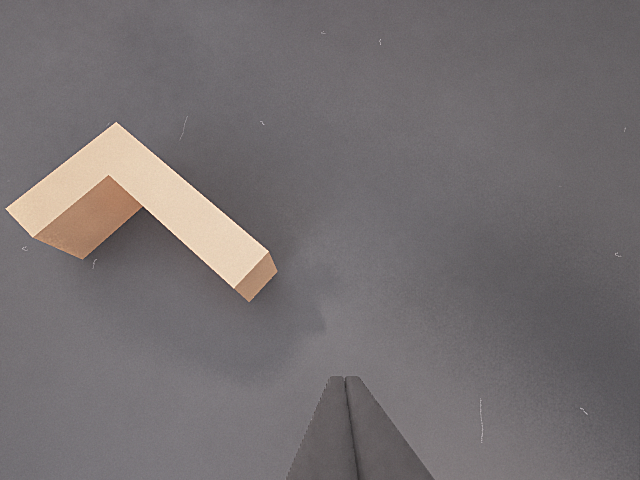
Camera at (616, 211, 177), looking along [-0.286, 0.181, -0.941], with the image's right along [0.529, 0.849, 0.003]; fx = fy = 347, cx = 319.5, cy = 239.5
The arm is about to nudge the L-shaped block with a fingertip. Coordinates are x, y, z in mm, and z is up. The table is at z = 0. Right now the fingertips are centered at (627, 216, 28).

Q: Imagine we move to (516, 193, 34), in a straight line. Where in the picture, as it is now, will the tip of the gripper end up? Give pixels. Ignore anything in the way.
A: (171, 190)

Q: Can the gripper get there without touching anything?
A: No.
